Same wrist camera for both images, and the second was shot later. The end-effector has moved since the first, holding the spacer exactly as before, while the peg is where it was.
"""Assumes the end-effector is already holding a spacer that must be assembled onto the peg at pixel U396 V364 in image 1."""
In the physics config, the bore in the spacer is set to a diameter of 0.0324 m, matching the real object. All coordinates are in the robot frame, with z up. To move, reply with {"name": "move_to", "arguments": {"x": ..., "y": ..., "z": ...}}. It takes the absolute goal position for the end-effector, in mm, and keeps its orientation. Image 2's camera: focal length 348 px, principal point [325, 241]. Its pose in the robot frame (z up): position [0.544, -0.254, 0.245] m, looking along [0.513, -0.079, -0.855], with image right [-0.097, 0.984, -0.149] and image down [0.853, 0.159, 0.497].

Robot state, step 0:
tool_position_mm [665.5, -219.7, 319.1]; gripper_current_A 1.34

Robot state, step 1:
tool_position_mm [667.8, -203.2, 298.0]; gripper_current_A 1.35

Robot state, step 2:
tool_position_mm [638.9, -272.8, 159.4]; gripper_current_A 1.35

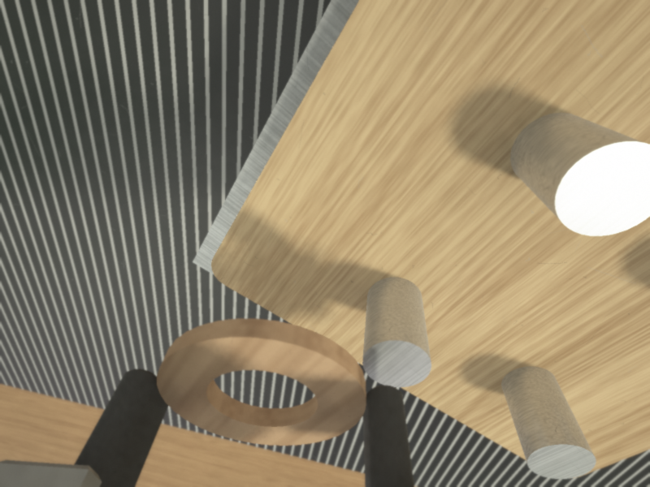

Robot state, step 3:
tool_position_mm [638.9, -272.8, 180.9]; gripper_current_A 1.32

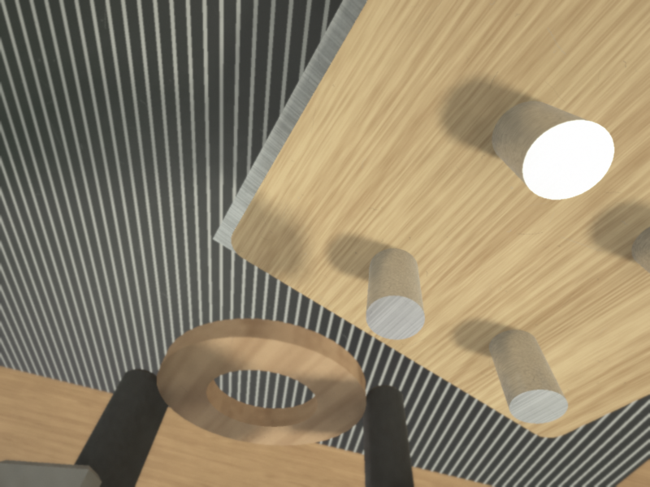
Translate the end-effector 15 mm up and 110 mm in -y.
{"name": "move_to", "arguments": {"x": 638.9, "y": -382.8, "z": 195.9}}
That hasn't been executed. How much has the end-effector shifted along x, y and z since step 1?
[-28.9, -69.6, -117.1]
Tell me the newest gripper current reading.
1.32 A
